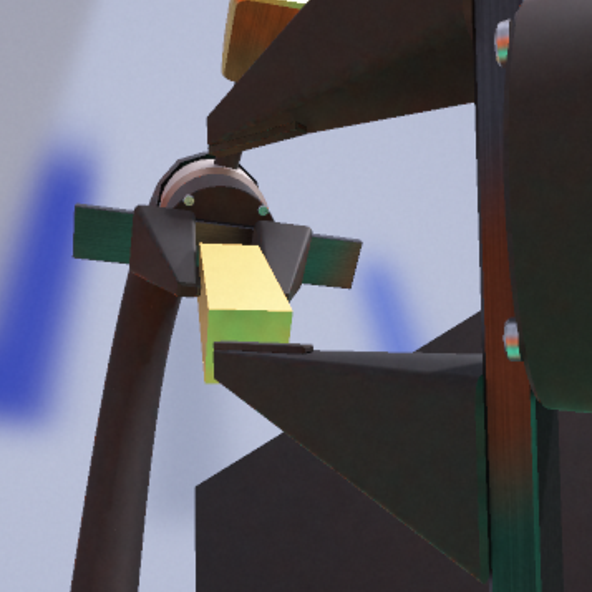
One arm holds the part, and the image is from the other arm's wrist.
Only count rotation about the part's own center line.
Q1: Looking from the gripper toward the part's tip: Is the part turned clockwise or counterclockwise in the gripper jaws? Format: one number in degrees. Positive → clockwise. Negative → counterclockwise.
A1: 5
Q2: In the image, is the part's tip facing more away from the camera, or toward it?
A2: Toward
